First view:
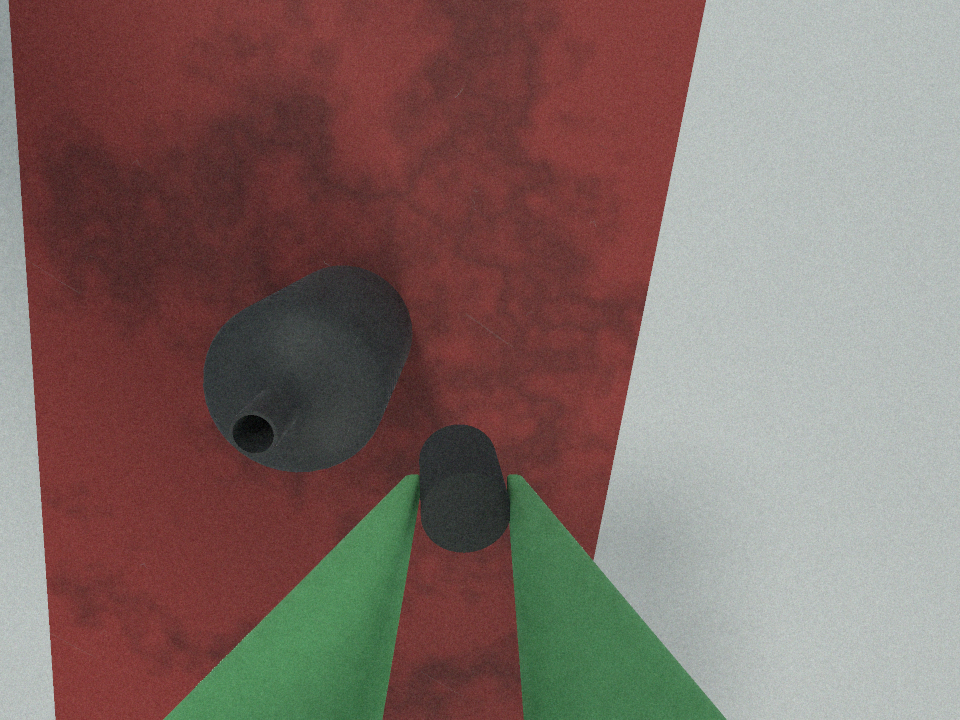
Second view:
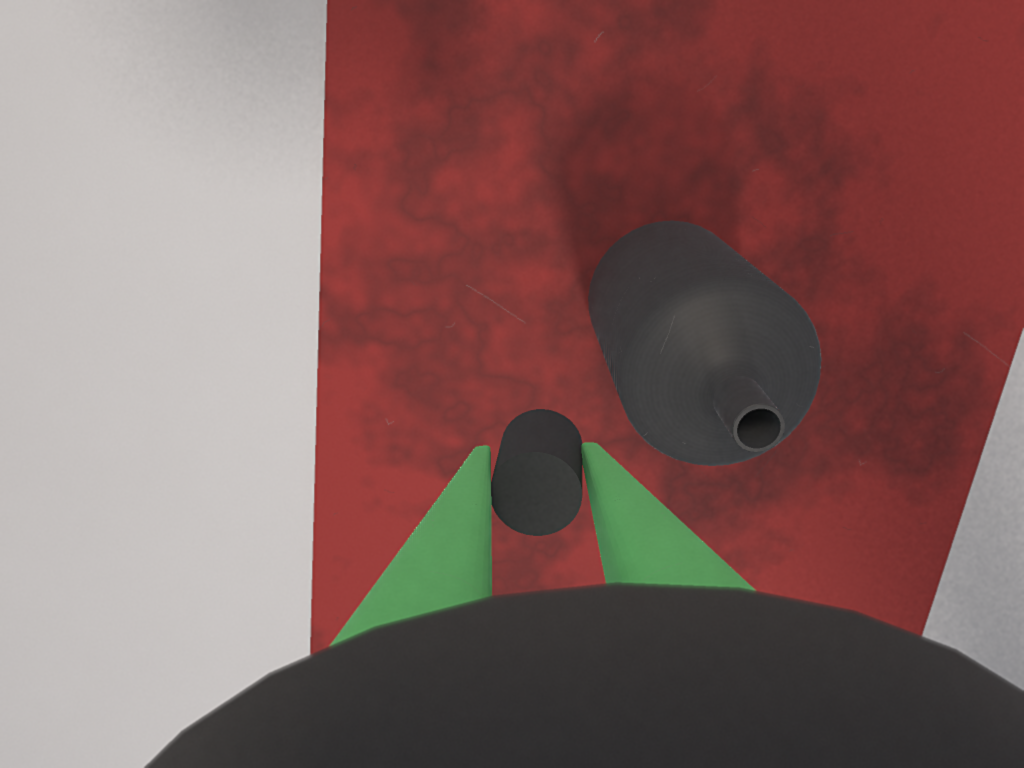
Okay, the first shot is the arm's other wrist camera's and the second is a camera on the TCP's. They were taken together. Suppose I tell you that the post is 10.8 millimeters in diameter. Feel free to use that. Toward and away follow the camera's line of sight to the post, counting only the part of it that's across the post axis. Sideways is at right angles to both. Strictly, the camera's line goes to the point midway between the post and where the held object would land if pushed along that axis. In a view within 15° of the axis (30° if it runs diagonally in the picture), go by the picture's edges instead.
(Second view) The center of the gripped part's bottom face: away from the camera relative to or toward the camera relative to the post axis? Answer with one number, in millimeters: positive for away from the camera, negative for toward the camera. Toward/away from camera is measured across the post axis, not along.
-19
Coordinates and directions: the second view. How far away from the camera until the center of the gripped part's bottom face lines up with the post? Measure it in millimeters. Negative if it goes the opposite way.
19
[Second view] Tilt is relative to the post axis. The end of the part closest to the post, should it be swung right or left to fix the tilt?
It should be swung left.
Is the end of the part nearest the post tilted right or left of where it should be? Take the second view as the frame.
right
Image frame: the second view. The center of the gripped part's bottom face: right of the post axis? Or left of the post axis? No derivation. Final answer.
left
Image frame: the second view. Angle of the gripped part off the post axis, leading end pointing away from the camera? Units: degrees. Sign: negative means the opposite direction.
4
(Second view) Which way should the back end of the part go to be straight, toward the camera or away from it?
Away from the camera, by 4°.
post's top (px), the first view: [253, 434]
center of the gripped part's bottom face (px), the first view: [457, 459]
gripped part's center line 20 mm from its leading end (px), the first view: [466, 511]
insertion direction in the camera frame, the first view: [0.00, -0.27, 0.96]
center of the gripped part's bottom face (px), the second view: [541, 446]
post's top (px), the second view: [758, 428]
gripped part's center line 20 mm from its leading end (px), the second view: [535, 493]
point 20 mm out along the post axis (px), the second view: [791, 473]
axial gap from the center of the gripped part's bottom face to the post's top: 9 mm
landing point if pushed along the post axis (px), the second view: [539, 427]
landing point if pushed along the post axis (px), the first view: [459, 441]
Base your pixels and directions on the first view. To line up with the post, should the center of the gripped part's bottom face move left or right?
left
